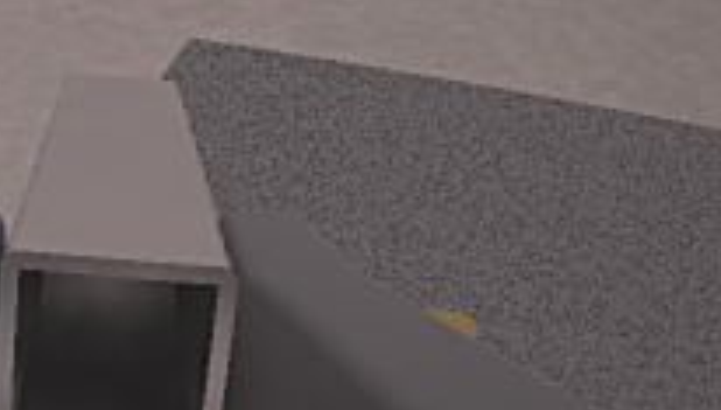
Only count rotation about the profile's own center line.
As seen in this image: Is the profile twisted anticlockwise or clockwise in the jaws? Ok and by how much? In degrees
Clockwise, 5°
